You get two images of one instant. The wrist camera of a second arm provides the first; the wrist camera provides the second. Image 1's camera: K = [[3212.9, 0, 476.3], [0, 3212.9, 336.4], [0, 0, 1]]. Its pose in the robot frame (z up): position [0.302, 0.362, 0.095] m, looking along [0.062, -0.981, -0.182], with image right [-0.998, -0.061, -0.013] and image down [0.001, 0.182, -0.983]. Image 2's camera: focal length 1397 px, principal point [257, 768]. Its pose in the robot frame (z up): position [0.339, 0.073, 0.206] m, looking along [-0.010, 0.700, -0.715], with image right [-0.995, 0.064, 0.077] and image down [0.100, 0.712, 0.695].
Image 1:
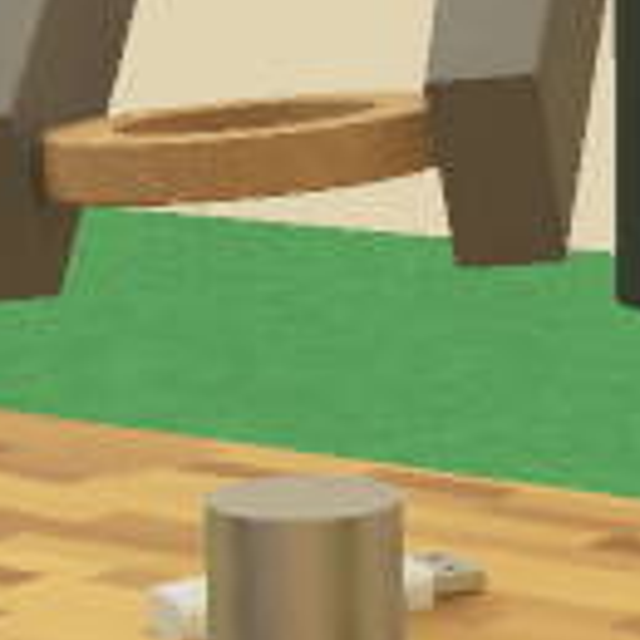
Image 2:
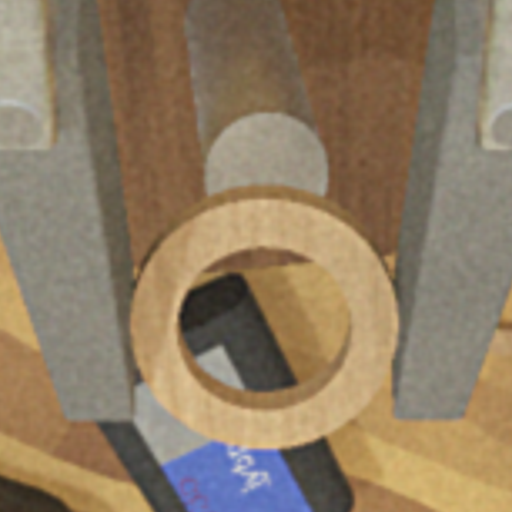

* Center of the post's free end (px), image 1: [303, 496]
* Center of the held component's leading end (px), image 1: [250, 176]
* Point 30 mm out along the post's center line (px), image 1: [294, 82]
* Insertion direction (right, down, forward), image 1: [0.01, 0.98, 0.18]
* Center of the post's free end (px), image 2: [266, 176]
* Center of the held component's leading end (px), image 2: [264, 314]
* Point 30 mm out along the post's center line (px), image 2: [290, 291]
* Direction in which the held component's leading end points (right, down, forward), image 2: [0.00, -0.69, 0.72]
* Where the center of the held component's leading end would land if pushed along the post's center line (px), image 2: [247, 221]
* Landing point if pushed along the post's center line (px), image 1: [259, 513]
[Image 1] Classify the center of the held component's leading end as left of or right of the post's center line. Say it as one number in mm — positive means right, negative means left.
-3.2
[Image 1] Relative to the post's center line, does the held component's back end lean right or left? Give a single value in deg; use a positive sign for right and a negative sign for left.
-4
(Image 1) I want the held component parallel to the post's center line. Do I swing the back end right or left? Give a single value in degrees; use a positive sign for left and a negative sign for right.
-4
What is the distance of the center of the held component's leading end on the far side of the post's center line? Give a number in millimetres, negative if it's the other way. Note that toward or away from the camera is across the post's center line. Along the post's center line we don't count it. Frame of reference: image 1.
-4.8
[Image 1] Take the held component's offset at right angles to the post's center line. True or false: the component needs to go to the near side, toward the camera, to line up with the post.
False
